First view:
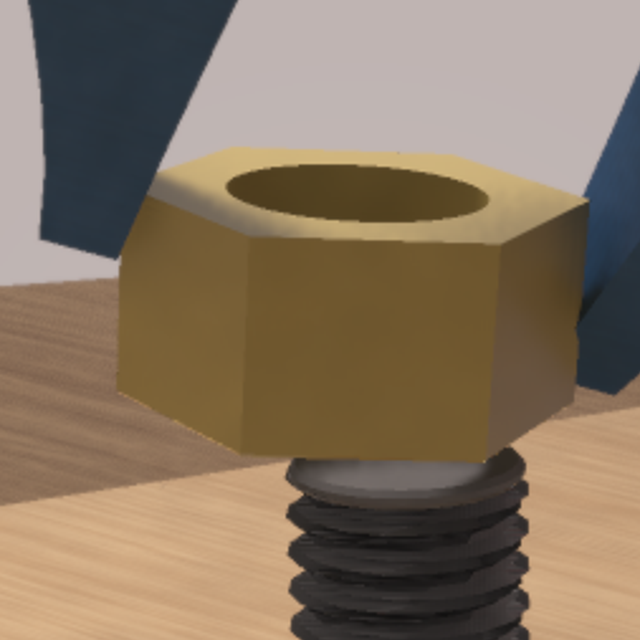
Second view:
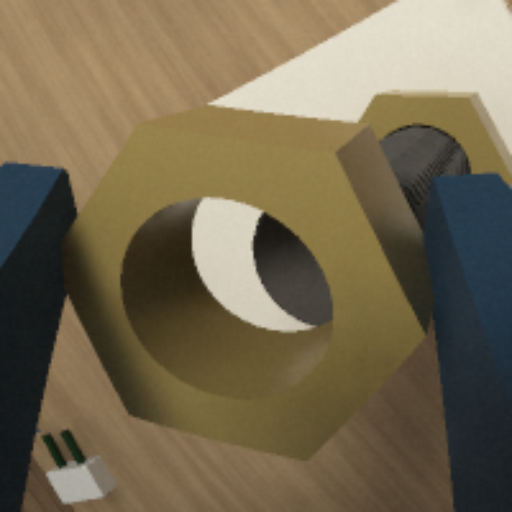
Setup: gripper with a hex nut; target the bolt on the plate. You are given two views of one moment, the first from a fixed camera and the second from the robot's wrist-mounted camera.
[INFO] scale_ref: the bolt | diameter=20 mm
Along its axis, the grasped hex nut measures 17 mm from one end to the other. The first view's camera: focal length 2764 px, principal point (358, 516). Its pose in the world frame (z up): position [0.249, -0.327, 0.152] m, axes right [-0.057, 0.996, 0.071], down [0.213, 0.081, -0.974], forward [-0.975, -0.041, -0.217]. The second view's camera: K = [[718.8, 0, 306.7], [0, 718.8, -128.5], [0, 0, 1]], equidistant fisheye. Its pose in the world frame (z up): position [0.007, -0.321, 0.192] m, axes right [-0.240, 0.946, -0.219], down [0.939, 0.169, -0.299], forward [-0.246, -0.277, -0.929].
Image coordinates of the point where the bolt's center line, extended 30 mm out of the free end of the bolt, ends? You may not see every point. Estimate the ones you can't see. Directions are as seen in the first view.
(399, 86)

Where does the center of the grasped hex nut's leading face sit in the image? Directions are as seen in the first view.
(346, 399)

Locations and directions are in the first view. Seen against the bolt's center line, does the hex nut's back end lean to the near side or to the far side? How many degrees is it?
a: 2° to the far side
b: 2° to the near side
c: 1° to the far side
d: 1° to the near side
b

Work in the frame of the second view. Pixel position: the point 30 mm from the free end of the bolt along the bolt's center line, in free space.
(214, 349)

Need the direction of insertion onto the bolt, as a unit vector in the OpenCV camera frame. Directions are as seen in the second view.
[0.32, 0.24, 0.92]

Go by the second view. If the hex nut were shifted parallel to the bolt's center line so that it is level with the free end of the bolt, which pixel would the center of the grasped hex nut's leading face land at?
(291, 240)

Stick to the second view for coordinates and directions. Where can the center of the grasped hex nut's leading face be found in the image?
(276, 250)

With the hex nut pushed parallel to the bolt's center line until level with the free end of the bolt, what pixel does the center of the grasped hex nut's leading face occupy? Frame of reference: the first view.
(348, 456)

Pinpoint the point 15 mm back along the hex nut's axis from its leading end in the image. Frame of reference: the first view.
(356, 217)

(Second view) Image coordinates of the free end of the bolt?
(327, 257)

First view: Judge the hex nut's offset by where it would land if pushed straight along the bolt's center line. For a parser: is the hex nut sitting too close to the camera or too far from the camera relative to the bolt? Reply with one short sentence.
It is too far from the camera.

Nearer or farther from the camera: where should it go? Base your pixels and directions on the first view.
nearer

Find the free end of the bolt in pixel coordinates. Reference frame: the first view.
(406, 458)

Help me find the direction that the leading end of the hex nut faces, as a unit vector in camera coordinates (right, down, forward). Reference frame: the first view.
[-0.05, 0.94, 0.33]

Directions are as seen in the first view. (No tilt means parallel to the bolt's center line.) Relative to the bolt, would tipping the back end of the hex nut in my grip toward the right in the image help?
No

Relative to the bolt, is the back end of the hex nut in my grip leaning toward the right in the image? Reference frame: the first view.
Yes

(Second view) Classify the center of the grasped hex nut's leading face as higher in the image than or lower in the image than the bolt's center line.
Higher

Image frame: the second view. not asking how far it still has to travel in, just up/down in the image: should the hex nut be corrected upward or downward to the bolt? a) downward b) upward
a
